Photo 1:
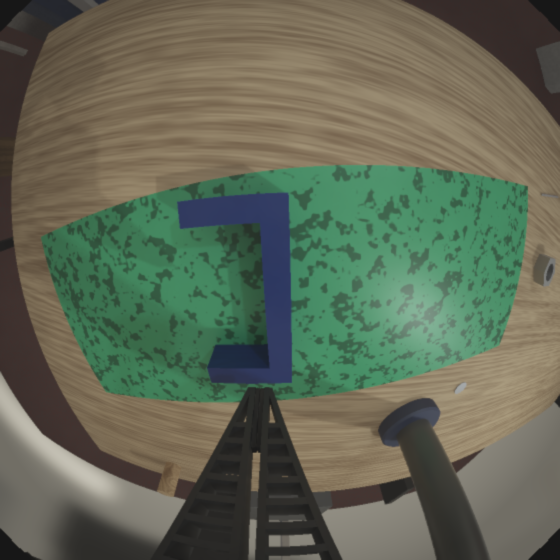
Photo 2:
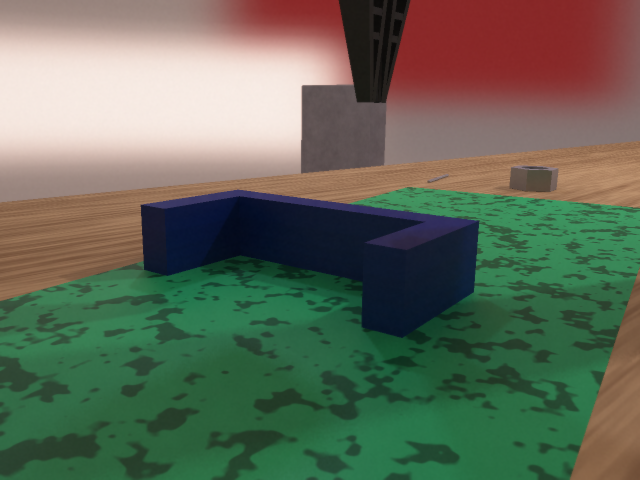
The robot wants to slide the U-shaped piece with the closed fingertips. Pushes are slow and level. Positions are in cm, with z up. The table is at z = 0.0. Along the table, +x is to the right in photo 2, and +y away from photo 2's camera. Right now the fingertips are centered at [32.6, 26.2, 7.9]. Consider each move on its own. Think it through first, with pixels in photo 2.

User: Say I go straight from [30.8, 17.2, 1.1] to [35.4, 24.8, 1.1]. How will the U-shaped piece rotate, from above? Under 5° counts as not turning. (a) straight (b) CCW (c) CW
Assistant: Center of mass: [315, 242]
Path: [326, 335] to [434, 268]
Looking along the push, its line passes 5.7 cm right of the center of mass.
Pushing on the right turns it counterclockwise.
Answer: b

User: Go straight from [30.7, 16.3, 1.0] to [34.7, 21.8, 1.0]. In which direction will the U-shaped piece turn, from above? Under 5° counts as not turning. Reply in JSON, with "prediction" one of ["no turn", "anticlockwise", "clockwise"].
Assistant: Center of mass: [315, 242]
Path: [323, 354] to [429, 294]
Looking along the push, its line passes 6.8 cm right of the center of mass.
Pushing on the right turns it counterclockwise.
Answer: {"prediction": "anticlockwise"}

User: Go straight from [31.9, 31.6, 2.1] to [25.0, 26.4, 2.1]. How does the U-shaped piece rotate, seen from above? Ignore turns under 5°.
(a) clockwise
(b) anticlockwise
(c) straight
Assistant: Center of mass: [315, 242]
Path: [345, 214] to [194, 234]
Looking along the push, its line passes 2.4 cm right of the center of mass.
Pushing on the right turns it counterclockwise.
Answer: b
